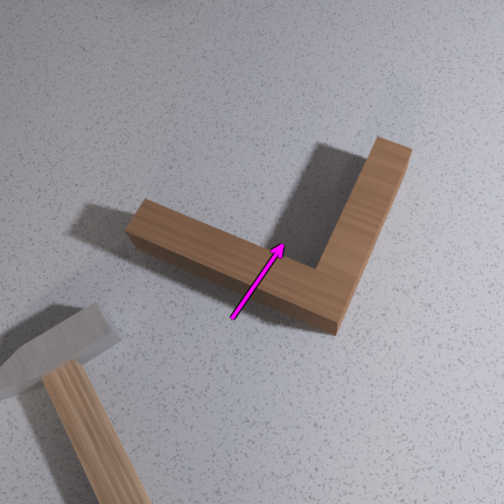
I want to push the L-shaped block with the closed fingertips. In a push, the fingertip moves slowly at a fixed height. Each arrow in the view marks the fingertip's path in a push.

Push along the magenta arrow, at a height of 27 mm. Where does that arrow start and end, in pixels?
From (232, 317) to (281, 246)

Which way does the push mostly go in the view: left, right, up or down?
up

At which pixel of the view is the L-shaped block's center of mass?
(292, 245)

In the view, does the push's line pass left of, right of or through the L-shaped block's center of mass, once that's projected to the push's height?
Through it

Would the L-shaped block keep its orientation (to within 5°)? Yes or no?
Yes
